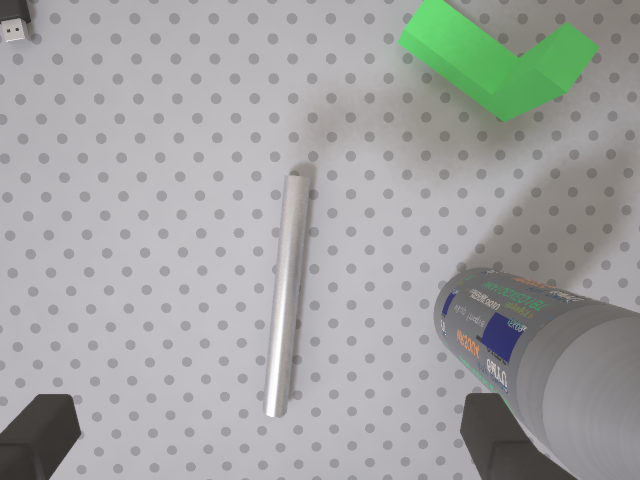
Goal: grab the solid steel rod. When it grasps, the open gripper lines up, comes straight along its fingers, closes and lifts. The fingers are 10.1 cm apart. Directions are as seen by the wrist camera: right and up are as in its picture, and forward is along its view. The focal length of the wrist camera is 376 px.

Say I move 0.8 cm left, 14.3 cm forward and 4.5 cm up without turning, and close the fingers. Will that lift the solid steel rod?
Yes
